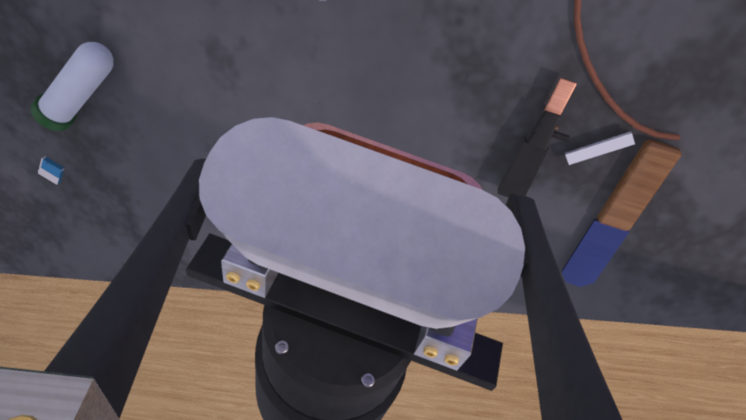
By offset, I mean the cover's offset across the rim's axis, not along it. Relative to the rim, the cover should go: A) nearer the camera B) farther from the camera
B
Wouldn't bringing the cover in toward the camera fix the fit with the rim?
No
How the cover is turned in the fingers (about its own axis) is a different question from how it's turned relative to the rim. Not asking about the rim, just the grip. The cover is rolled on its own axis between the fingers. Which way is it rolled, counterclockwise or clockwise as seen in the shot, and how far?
Clockwise, 14°
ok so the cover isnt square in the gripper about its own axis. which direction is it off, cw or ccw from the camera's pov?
cw
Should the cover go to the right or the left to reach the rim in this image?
The right
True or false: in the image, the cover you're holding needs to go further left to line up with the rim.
False
